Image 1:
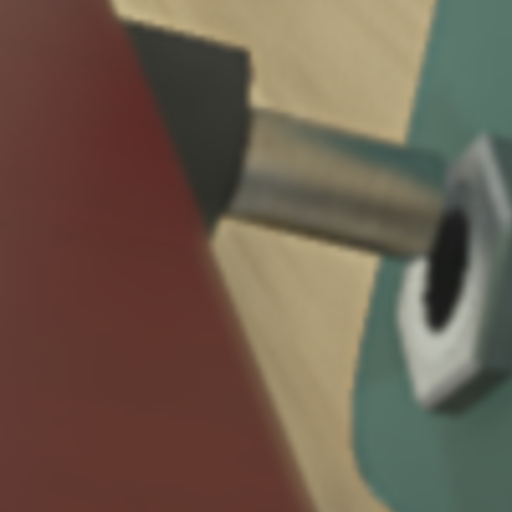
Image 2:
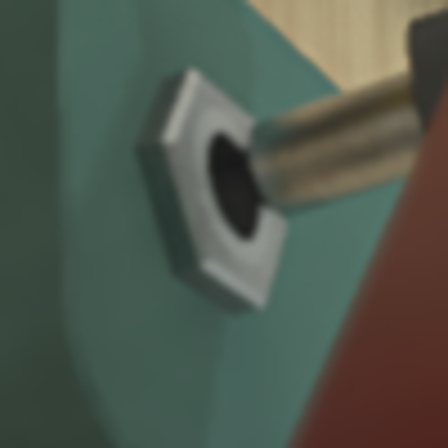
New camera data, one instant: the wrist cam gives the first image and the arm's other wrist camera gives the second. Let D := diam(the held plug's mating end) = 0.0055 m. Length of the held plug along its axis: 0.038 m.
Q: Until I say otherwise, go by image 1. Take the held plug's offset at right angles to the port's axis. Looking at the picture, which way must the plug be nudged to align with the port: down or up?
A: Down

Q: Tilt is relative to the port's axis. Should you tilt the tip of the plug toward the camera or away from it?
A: away

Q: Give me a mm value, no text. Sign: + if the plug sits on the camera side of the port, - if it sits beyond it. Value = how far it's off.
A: -1.4

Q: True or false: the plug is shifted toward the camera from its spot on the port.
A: False

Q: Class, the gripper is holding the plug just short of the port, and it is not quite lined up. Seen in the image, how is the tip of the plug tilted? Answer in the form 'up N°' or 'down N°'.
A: down 2°

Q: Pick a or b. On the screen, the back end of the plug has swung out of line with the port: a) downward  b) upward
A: b
